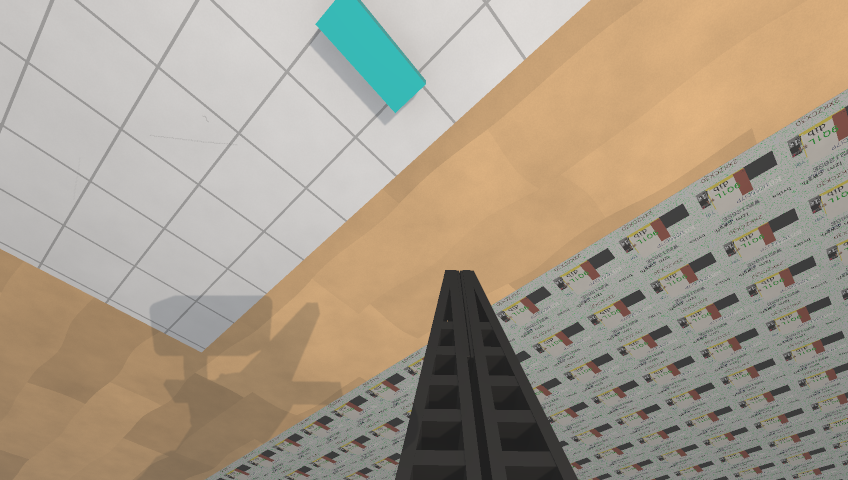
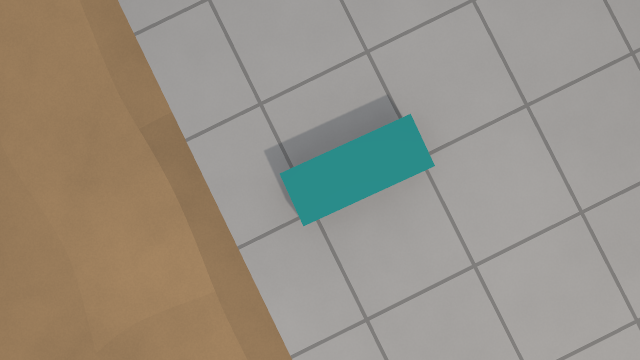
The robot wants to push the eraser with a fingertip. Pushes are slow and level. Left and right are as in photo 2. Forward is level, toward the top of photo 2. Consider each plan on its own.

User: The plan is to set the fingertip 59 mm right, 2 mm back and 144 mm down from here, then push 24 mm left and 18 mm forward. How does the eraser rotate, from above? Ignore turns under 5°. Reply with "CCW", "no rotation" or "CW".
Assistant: CW

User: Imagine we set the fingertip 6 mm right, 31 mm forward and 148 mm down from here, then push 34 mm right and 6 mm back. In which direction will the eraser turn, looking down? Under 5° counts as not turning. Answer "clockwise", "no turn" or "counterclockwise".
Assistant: counterclockwise

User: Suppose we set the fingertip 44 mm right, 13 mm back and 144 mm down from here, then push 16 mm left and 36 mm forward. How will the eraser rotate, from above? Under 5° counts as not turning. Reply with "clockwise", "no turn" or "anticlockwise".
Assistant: clockwise

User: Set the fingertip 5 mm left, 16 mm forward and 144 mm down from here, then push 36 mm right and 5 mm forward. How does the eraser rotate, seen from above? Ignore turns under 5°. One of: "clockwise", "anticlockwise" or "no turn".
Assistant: no turn

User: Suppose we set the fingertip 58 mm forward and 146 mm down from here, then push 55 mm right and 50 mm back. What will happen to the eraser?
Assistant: It slides, and turns counterclockwise by about 55° (seen from above).

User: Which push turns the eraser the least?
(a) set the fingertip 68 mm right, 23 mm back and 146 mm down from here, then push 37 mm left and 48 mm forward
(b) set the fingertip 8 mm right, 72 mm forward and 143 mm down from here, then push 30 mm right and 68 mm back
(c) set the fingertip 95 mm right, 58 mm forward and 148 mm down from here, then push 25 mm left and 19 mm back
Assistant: (c)

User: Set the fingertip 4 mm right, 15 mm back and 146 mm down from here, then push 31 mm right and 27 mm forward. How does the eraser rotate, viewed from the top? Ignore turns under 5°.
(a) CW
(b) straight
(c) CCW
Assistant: b

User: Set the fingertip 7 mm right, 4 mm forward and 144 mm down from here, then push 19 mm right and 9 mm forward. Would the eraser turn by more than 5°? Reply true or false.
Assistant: false
